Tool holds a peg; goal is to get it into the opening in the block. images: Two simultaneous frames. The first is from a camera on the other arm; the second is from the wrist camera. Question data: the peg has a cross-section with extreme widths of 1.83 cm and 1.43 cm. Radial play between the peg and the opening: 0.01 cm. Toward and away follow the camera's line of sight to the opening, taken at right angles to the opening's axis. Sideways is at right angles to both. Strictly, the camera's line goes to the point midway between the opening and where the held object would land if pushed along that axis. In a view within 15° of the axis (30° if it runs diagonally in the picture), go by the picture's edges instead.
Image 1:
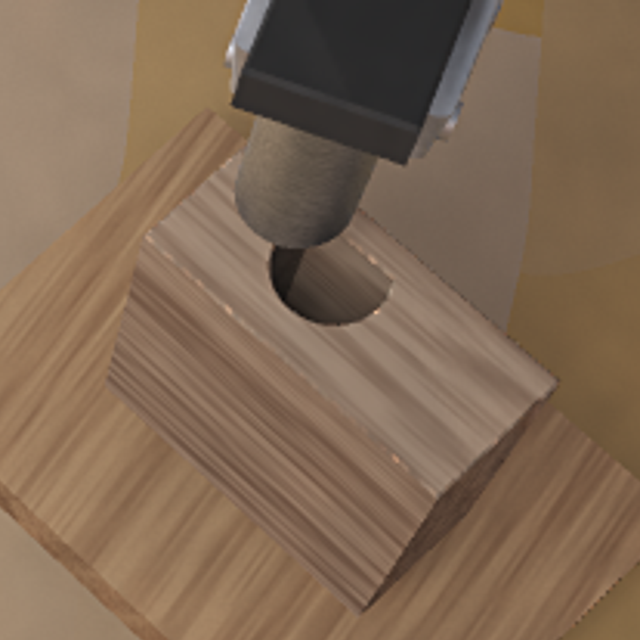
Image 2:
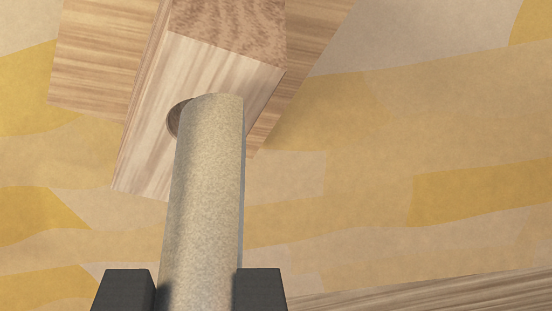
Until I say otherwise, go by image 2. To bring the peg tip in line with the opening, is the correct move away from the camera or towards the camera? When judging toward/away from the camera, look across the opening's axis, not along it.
Away
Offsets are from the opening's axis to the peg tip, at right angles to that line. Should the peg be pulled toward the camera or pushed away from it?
pushed
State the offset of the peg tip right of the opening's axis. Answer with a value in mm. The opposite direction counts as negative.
4
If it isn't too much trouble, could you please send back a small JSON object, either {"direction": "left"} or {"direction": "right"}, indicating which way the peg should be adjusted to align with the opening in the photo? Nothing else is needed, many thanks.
{"direction": "left"}
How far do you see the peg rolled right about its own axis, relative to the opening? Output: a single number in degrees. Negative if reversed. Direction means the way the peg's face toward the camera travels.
-23.9
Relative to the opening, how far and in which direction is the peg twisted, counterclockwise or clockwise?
It's twisted 23.9° counterclockwise.
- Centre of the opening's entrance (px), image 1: (332, 268)
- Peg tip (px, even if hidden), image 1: (294, 196)
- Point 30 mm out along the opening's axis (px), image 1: (384, 148)
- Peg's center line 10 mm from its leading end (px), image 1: (310, 156)
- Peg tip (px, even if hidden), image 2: (221, 119)
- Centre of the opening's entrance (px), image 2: (205, 125)
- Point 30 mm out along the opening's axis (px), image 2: (195, 231)
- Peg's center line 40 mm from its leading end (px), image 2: (209, 285)
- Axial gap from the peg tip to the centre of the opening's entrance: 7 mm
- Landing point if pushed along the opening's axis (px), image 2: (223, 98)
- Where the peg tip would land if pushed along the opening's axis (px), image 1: (285, 221)
